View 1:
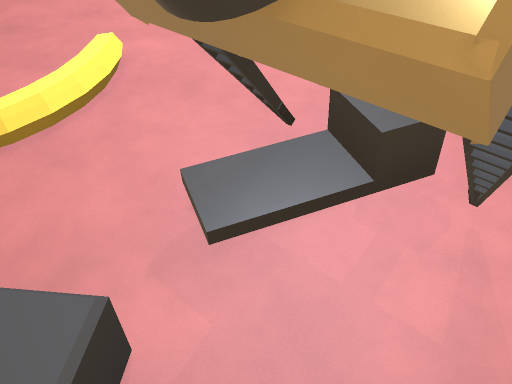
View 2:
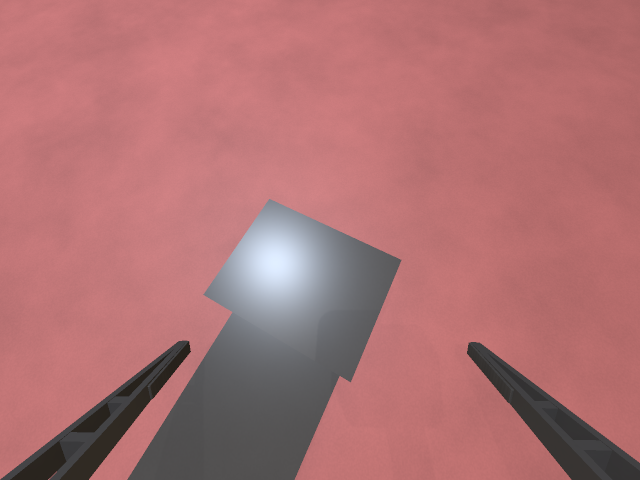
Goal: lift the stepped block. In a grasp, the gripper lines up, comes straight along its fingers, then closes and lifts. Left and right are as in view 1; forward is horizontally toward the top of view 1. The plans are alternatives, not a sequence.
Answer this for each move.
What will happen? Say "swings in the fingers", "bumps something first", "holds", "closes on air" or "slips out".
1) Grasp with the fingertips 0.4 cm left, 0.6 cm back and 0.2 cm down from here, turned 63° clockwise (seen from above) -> bumps something first
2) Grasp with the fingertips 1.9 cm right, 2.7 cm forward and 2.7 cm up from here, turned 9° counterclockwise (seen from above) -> closes on air
